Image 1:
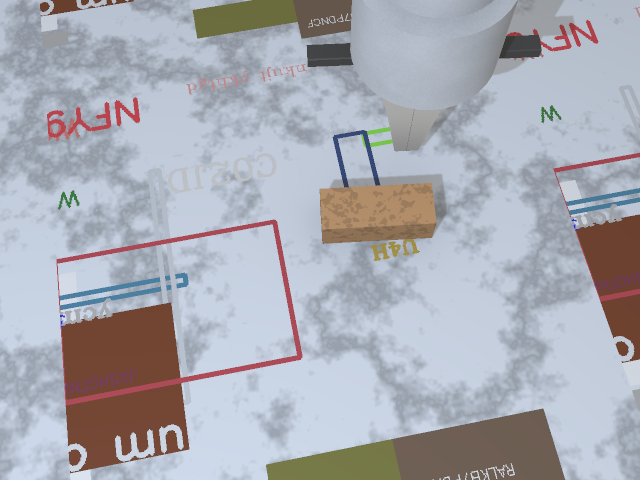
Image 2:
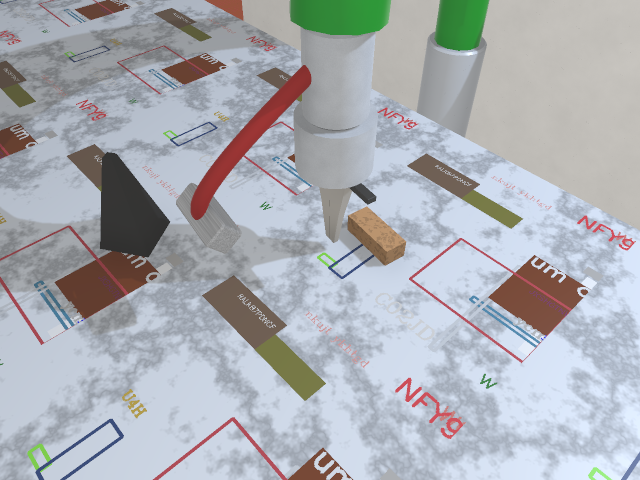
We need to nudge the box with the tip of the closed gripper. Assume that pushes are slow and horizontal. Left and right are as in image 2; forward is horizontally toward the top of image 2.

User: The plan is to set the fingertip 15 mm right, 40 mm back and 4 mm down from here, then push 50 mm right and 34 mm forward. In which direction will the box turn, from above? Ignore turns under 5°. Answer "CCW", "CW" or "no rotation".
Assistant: CCW
